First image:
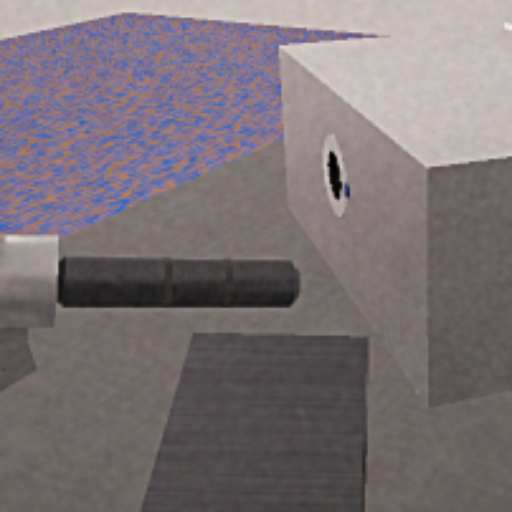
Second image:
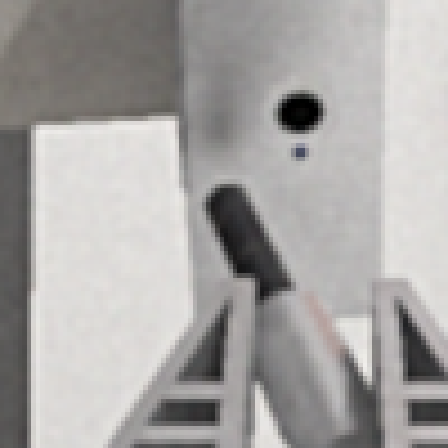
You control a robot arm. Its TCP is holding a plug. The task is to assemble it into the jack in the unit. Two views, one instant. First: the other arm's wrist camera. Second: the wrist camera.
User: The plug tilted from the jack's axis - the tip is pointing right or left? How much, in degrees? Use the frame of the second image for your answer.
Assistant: left, 10.3°

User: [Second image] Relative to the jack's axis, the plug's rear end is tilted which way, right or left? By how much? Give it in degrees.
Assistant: right, 10.3°

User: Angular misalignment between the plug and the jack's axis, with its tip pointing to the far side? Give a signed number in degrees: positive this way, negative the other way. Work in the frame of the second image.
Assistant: -1.5

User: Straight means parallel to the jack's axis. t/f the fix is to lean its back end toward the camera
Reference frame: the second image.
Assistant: true

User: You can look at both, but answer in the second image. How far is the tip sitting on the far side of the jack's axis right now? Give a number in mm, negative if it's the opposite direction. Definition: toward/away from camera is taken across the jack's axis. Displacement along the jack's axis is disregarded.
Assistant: 6.6

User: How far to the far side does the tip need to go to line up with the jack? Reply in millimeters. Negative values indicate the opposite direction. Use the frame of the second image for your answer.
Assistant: -6.6
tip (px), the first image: (295, 283)
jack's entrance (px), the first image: (334, 175)
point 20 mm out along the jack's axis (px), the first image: (188, 194)
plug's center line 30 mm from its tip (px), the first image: (55, 281)
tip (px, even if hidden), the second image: (225, 199)
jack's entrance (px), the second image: (299, 112)
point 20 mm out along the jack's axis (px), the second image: (317, 186)
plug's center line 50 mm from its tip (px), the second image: (341, 445)
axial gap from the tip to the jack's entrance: 8.2 mm
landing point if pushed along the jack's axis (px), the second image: (221, 169)
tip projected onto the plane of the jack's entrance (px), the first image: (355, 273)
